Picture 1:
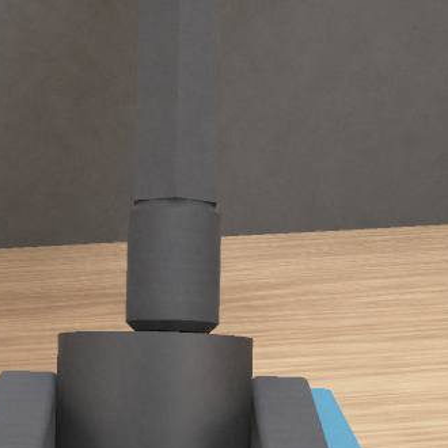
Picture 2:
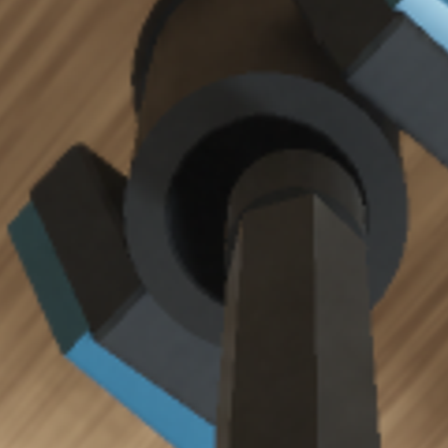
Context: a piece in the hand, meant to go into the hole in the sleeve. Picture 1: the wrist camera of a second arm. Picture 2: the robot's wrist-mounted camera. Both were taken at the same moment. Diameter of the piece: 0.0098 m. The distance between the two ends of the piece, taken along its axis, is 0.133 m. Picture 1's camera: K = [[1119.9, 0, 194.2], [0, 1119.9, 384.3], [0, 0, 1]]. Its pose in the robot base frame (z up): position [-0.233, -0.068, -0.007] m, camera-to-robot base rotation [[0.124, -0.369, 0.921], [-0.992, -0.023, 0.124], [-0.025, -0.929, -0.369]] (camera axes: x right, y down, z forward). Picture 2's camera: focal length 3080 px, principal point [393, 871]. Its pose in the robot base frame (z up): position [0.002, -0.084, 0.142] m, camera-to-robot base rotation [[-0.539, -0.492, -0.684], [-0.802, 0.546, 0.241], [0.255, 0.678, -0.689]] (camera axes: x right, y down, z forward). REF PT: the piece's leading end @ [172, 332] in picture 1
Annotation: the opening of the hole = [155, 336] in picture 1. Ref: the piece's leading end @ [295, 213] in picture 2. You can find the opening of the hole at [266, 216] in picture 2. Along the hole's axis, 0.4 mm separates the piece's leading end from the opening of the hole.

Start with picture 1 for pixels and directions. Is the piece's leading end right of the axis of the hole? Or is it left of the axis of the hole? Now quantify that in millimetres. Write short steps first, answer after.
Leading end at [172, 332], hole at [155, 336]
Gap along the axis ≈ 0.4 mm
Pushed straight in, it lands at [172, 336]
Its miss has a component of 16.2 px right
Scale that way ≈ 9.5 px/mm
Offset = 16.2 / 9.5 = 1.7 mm
=> right, 1.7 mm

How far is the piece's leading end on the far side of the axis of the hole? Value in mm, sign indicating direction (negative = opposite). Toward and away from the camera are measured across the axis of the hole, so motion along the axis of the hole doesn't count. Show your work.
Picture 1: leading end at [172, 332], hole at [155, 336]
Picture 2: leading end at [295, 213], hole at [266, 216]
Let g be the gap along the axis, d the offset away from picture 1's camera, and s the offset to the right in picture 1
s ≈ 1.7 mm
In picture 1 it looks 0.5 mm out along the axis: 1.0 g - 0.05 d = 0.5
In picture 2 it looks 2.1 mm across the axis (right is positive): -0.74 d + 0.67 s = 2.1
Solving: g = 0.4 mm, d = -1.3 mm
=> -1.3

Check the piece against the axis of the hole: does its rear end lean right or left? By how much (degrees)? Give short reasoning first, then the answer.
Leading end at [172, 332]
30 mm back along its center line: [178, 47]
If it were straight, that would be at [179, 47]
The difference has a component of 0.4 px left
At about 9.52 px/mm, that's 0.4 / 9.52 = 0.0 mm
Its rear end leans asin(0.0 / 30) = 0° that way
=> 0°

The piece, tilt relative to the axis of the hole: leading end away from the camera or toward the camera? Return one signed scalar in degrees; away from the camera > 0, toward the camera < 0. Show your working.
Leading end at [172, 332]
30 mm back along its center line: [178, 47]
If it were straight, that would be at [179, 47]
The difference has a component of 0.1 px away from the camera
At about 2.95 px/mm, that's 0.1 / 2.95 = 0.0 mm
Its rear end leans asin(0.0 / 30) = 0° that way
=> 0

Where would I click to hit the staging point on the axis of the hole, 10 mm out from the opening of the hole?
[158, 242]

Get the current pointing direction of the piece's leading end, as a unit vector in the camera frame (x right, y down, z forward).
[-0.02, 1.00, -0.01]

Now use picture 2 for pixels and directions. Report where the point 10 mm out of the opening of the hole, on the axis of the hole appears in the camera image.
[265, 252]

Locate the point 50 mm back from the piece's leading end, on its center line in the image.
[295, 429]

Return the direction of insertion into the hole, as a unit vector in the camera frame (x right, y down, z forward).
[-0.03, -0.44, 0.90]

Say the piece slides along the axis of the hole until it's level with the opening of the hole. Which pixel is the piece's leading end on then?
[295, 212]
